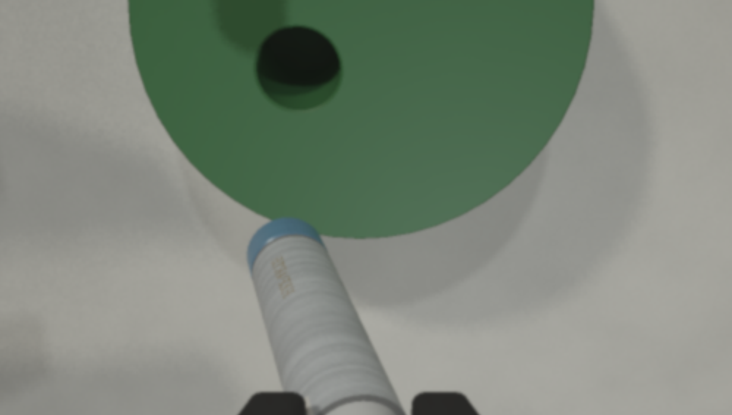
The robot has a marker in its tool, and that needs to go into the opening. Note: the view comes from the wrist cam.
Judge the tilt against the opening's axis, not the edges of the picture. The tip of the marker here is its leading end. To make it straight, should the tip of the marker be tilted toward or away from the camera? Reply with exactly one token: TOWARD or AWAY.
TOWARD
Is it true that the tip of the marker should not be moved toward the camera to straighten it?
No
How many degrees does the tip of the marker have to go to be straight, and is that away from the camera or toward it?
7°, toward the camera
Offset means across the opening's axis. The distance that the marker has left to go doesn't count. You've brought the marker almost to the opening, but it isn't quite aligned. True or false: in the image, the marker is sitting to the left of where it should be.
False
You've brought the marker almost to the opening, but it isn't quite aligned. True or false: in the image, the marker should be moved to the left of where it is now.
True
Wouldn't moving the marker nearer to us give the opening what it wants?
Yes
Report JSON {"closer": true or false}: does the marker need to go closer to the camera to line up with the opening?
{"closer": true}
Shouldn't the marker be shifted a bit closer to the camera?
Yes
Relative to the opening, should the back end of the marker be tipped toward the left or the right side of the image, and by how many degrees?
Toward the left side, 12 degrees
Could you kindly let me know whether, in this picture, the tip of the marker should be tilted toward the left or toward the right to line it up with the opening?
The tip should be tilted toward the right.
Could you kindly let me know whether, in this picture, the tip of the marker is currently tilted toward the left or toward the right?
The tip is tilted toward the left.
